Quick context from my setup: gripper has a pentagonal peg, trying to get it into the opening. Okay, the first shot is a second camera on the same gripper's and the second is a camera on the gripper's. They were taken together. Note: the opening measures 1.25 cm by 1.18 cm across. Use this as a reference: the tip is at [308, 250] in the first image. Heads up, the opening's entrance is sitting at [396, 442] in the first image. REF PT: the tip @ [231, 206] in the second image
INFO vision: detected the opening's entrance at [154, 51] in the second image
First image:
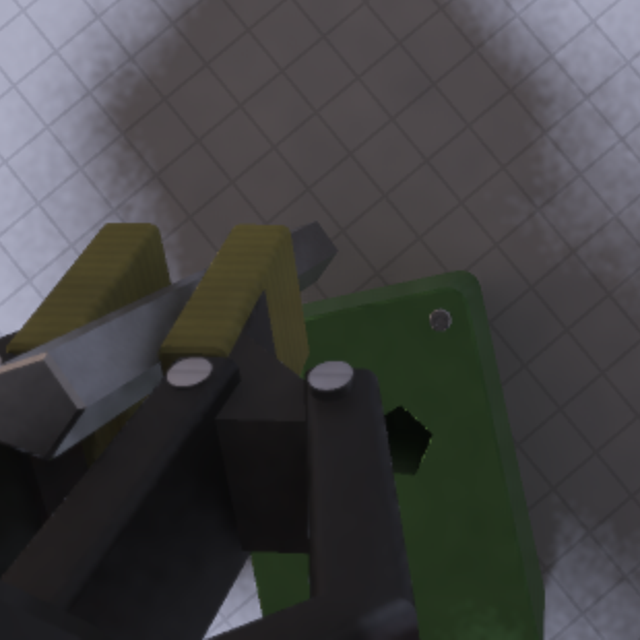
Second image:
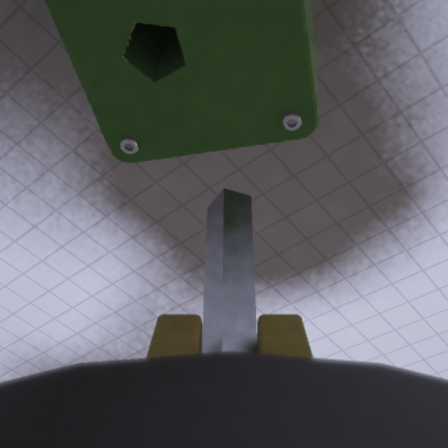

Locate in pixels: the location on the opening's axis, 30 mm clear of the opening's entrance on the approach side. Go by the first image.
[369, 492]

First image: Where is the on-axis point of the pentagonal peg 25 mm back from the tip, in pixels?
[260, 277]

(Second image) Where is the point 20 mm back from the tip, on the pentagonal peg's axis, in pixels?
[231, 262]

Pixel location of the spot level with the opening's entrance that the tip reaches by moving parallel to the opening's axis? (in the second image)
[232, 193]

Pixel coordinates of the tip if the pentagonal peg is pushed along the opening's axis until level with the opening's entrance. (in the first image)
[314, 248]

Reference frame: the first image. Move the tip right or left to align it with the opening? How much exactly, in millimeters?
15 mm right

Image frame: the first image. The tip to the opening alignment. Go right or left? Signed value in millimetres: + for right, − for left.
+15

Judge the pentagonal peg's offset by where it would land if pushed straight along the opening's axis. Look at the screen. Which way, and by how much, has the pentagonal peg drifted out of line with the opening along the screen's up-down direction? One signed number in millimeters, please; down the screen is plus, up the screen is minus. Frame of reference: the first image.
-35 mm

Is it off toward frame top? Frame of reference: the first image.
Yes

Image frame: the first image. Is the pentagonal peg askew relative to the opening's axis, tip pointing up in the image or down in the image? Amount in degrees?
5 degrees up

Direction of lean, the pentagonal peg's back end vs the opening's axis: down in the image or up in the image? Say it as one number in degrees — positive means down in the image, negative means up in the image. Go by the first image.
+5

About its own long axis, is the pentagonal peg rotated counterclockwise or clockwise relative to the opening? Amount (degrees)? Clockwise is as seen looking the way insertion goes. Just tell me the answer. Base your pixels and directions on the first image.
12 degrees clockwise
